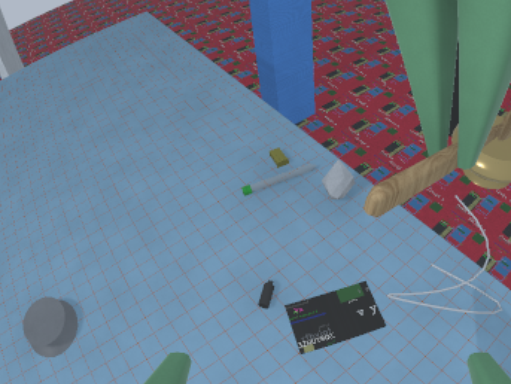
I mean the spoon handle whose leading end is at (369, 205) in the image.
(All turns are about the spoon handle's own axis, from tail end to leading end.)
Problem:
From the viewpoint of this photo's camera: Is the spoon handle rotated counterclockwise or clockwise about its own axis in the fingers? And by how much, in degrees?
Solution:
clockwise, 17.6 deg

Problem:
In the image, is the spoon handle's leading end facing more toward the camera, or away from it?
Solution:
toward

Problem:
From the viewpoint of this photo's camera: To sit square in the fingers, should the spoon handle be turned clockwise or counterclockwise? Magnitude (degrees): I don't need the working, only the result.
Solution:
counterclockwise, 17.6 deg

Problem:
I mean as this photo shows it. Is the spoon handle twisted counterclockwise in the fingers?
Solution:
no
